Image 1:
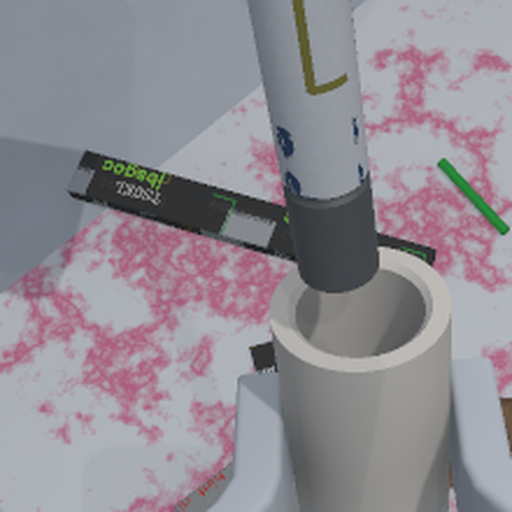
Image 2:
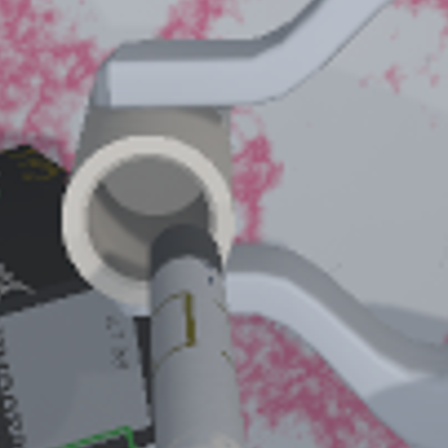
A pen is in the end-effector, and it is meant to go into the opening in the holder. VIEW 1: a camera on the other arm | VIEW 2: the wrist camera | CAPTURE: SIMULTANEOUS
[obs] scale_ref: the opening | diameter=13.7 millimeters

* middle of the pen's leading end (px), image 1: (340, 271)
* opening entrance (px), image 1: (360, 305)
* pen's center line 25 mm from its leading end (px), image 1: (305, 41)
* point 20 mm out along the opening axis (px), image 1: (348, 144)
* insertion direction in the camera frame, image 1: [0.06, 0.67, 0.74]
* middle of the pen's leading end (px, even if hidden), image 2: (184, 256)
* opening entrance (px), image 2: (148, 222)
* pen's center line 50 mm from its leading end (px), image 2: (200, 439)
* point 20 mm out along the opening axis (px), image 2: (143, 273)
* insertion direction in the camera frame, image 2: [0.01, -0.49, 0.87]
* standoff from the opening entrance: 8.3 mm
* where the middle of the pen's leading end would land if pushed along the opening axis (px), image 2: (184, 236)
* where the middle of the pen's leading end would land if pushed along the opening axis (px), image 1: (345, 333)
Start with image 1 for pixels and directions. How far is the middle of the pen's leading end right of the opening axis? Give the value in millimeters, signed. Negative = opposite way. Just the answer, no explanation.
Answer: -1.7
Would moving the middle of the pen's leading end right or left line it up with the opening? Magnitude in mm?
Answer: right, 1.7 mm
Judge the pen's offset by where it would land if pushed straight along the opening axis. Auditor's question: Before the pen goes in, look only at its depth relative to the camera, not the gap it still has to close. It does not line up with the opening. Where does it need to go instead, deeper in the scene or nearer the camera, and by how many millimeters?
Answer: Deeper in the scene, 3.9 mm
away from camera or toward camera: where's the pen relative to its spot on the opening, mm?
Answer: toward camera, 3.9 mm
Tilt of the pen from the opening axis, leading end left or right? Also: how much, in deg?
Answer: right, 2.6°
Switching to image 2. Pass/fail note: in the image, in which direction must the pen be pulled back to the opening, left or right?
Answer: Left
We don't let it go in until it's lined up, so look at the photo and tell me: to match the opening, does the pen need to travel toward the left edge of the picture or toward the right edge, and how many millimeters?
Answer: Toward the left edge, 4.0 mm
